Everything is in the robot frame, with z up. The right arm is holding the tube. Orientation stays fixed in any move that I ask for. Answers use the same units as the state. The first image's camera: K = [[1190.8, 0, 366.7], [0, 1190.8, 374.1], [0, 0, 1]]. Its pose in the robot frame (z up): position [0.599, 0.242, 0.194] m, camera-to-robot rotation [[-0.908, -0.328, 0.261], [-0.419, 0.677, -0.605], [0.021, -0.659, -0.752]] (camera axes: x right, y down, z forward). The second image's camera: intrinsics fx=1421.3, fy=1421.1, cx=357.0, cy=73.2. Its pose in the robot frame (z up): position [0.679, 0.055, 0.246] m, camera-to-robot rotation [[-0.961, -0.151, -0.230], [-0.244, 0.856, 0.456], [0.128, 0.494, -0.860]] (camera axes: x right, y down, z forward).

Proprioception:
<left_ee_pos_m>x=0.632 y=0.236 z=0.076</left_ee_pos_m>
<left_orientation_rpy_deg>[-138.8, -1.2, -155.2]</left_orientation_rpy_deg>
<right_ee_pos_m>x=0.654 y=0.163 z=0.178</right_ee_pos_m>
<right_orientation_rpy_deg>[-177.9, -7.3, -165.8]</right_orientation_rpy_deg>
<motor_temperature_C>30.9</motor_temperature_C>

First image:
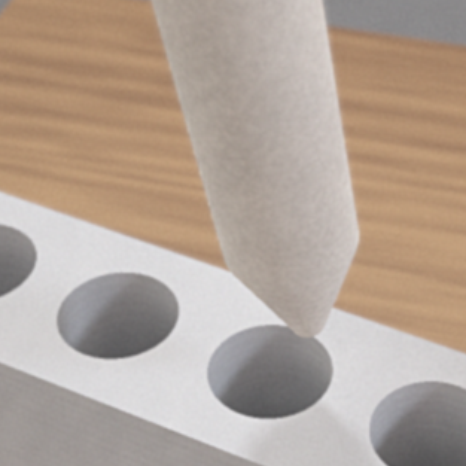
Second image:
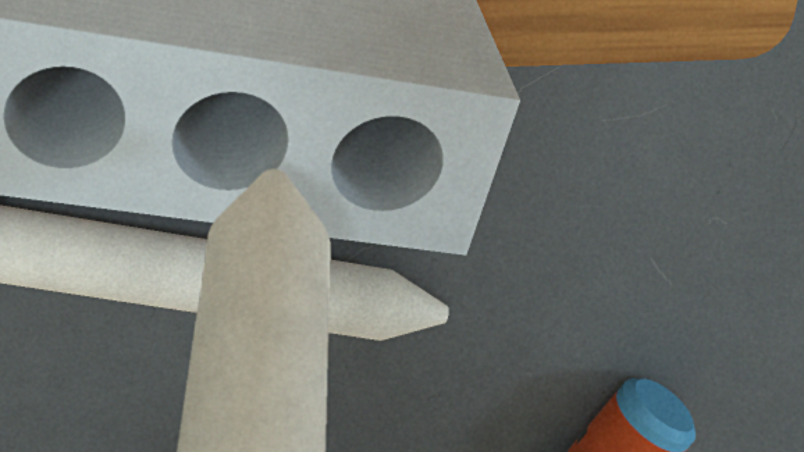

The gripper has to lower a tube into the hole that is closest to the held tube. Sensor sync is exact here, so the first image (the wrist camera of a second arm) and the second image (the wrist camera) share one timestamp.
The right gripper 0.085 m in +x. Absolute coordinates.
x=0.739 y=0.163 z=0.178
